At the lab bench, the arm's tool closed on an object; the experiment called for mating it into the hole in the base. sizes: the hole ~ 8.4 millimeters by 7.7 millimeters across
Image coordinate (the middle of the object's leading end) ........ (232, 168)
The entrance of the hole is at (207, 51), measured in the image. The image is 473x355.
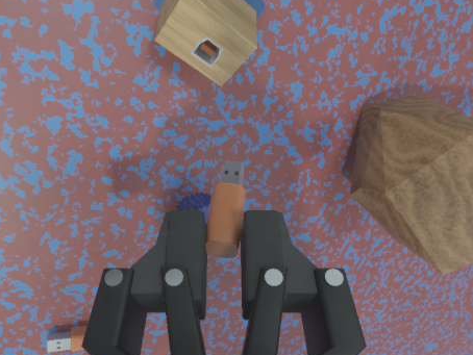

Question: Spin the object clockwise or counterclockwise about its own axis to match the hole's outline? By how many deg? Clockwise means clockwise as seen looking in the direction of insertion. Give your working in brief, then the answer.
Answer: Across its tip, its midline runs from (221, 167) to (244, 169)
Matched to the hole, that would run from (224, 162) to (241, 173)
So it's rolled about 38° counterclockwise
Answer: clockwise, 38°

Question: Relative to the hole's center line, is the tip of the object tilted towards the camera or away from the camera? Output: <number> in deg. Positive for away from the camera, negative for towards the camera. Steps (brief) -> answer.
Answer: If it were straight, the object would be seen about 51° from end-on
It's seen about 46° from end-on
Its tail end leans 51 - 46 = 5° towards the camera, so its tip points away from the camera
Answer: 5

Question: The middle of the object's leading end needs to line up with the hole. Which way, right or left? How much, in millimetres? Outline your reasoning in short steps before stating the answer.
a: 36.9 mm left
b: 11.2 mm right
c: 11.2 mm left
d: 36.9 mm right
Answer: Tip at (232, 168), hole at (207, 51)
Gap along the axis ≈ 47.2 mm
Pushed straight in, it lands at (234, 81)
Its miss has a component of 27.3 px right
Scale that way ≈ 2.44 px/mm
Offset = 27.3 / 2.44 = 11.2 mm
Answer: c

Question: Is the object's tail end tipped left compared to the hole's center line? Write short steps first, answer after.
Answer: Tip at (232, 168)
30 mm back along its center line: (223, 238)
If it were straight, that would be at (232, 242)
The difference has a component of 9.3 px left
At about 3.16 px/mm, that's 9.3 / 3.16 = 2.9 mm
Its tail end leans asin(2.9 / 30) = 6° that way, so its tip points right
Answer: yes

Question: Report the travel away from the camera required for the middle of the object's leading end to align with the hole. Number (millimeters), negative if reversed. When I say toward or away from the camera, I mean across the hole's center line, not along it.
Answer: -12.4

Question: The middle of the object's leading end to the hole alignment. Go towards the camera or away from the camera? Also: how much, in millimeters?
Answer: towards, 12.4 mm

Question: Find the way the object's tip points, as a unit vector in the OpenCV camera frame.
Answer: [0.12, -0.84, 0.53]
